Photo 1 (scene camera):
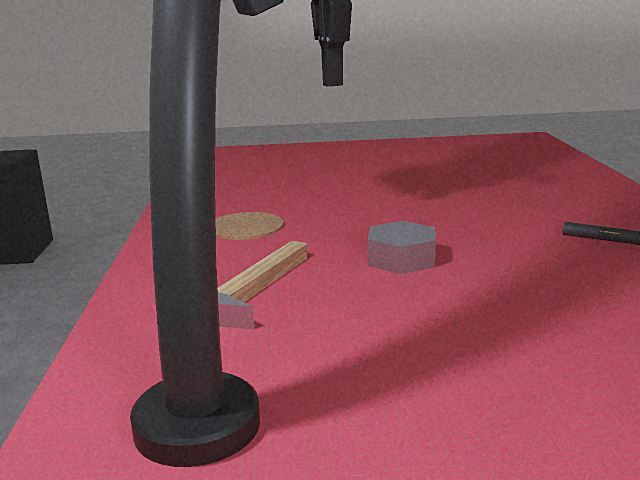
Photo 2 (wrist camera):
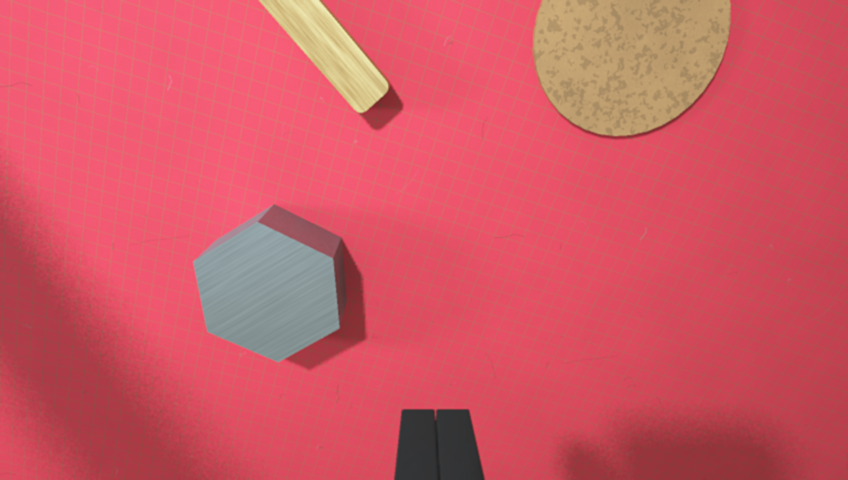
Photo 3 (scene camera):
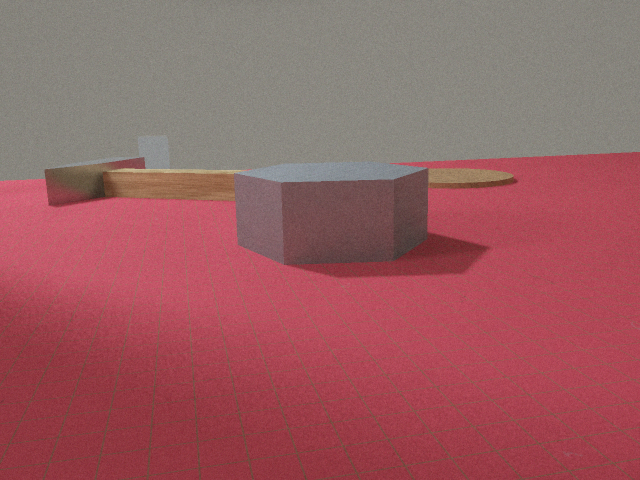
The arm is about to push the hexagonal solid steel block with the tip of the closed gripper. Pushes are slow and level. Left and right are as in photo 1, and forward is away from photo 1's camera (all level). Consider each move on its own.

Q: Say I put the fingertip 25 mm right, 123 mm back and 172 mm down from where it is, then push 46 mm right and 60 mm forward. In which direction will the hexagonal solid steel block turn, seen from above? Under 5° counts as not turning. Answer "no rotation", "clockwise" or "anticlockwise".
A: no rotation

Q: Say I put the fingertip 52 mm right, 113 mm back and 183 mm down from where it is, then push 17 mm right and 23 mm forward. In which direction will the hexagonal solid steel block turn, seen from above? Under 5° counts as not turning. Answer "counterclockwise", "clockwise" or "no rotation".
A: counterclockwise

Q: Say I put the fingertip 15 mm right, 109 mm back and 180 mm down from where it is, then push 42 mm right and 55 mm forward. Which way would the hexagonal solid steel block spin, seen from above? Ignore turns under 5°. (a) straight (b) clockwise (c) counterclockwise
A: b

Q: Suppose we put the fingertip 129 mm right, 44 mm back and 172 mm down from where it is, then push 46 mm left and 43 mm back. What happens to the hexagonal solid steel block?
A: It slides, and turns clockwise by about 25° (seen from above).

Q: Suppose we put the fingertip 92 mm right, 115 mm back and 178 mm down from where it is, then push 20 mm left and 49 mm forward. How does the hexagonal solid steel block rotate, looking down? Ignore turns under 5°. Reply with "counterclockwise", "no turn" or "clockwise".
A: no turn

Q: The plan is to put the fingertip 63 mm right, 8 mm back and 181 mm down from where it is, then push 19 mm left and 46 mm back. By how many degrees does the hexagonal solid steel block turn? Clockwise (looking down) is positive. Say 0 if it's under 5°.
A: -23

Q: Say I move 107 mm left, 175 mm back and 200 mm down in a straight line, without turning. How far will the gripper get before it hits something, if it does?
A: About 244 mm

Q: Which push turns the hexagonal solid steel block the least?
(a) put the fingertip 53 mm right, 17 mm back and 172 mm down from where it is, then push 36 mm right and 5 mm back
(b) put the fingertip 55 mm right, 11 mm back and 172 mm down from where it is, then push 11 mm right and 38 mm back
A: (b)

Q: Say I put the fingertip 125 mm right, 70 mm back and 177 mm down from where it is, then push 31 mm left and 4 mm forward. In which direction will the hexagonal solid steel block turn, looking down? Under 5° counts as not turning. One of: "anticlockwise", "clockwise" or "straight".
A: straight

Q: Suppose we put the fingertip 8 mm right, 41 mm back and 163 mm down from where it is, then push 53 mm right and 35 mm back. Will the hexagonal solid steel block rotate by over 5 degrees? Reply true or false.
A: true

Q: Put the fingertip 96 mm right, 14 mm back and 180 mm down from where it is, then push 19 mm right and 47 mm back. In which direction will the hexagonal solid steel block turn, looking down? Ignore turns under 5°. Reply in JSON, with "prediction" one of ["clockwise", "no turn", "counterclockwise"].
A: {"prediction": "clockwise"}

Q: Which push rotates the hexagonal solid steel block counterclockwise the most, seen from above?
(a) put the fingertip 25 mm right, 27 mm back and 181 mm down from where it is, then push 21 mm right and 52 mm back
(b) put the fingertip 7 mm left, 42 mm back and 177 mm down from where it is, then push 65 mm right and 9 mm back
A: (a)
